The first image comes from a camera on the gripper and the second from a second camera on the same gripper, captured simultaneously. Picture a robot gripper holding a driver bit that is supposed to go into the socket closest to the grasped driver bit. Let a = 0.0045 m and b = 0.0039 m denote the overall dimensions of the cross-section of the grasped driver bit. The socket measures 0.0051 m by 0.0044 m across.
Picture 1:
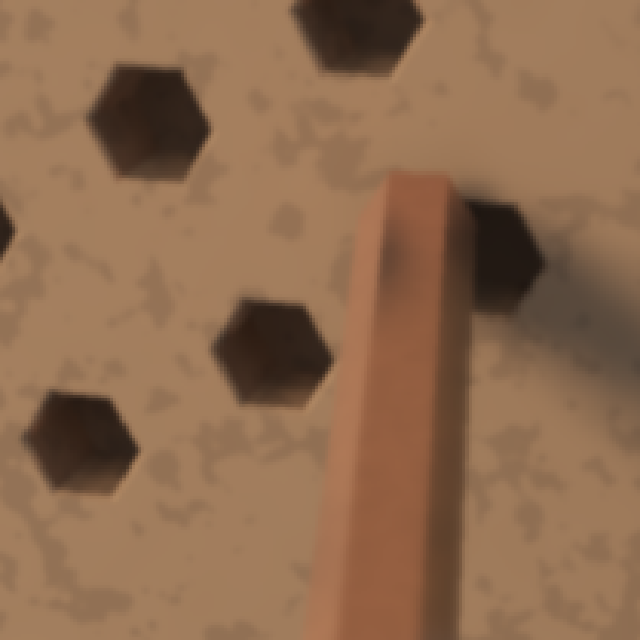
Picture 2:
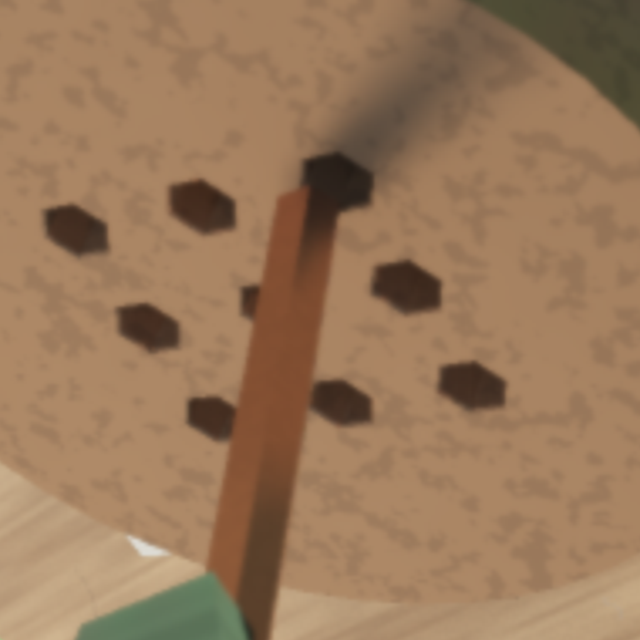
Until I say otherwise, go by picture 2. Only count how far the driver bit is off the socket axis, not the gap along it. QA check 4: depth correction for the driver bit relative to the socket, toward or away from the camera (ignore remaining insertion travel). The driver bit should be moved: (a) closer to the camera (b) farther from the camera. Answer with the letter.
a
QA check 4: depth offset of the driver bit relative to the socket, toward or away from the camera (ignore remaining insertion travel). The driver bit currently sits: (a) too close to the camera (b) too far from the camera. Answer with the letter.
b
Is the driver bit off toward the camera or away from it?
away
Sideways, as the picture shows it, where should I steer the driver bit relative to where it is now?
Further right
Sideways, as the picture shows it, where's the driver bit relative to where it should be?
Too far left
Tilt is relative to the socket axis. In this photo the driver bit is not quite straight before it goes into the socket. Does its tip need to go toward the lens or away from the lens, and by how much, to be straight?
Toward the lens, 13°
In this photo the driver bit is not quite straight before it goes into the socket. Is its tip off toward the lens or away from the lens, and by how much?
Away from the lens, 13°
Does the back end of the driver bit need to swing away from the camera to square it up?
Yes
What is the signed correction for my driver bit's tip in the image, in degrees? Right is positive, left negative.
8°
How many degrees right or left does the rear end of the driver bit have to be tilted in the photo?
8° left.
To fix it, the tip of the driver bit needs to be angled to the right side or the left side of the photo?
It needs to be angled to the right side.
